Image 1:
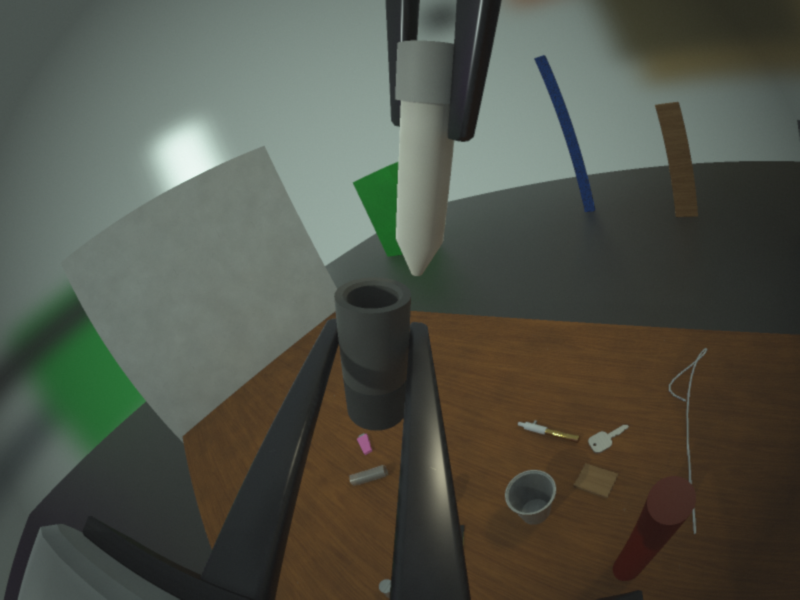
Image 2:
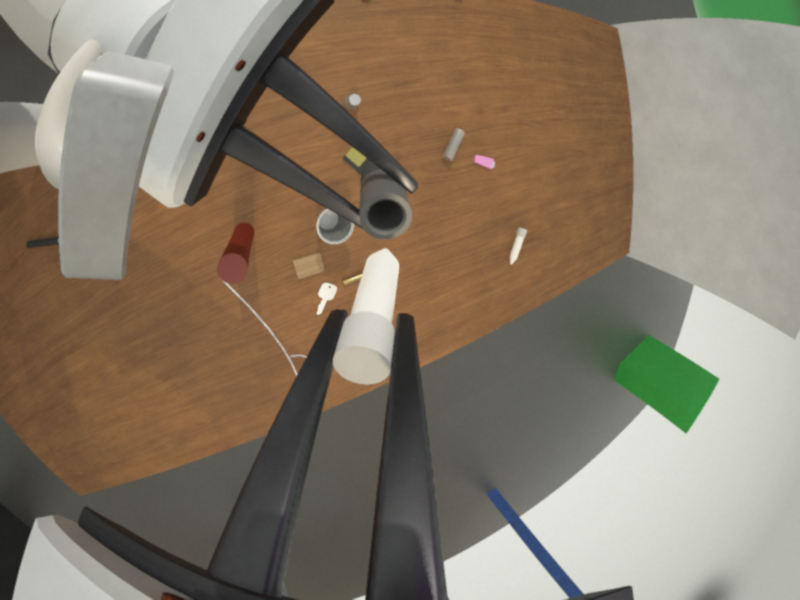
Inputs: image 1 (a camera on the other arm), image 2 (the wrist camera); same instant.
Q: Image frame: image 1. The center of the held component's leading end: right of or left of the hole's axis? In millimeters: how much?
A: right, 13.4 mm

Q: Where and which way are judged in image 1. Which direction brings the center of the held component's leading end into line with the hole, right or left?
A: left

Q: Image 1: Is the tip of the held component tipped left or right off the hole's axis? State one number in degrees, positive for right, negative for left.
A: -1

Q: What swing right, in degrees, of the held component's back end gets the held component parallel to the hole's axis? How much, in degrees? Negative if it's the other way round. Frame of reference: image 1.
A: -1

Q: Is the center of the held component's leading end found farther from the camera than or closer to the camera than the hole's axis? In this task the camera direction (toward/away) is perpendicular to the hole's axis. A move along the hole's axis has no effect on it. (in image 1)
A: farther

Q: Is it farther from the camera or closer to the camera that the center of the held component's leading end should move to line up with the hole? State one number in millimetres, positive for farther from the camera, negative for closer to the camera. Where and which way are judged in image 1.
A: -9.3

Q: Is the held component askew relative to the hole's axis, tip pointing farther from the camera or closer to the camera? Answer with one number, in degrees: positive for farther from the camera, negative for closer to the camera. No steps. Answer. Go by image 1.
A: 11

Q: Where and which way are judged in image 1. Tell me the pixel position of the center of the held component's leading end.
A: (416, 273)

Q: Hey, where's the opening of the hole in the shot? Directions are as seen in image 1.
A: (372, 293)

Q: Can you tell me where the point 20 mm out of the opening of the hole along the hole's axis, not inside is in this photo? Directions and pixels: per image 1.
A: (371, 227)

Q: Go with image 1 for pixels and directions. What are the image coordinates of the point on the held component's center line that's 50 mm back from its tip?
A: (429, 108)

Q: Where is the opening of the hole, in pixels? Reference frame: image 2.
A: (385, 217)

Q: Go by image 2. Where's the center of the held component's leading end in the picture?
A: (385, 252)

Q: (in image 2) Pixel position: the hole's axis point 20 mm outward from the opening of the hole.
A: (388, 242)

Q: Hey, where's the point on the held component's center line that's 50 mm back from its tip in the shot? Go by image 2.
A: (369, 327)

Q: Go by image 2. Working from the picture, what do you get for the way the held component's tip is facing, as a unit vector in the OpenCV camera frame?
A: [0.06, -0.61, 0.79]

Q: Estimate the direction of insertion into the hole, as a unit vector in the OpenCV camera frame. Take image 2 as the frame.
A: [-0.10, -0.69, 0.72]

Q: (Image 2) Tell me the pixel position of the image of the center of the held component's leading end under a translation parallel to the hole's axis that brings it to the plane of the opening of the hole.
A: (385, 248)

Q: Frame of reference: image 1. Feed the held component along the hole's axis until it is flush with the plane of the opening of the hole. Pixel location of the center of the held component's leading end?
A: (416, 280)
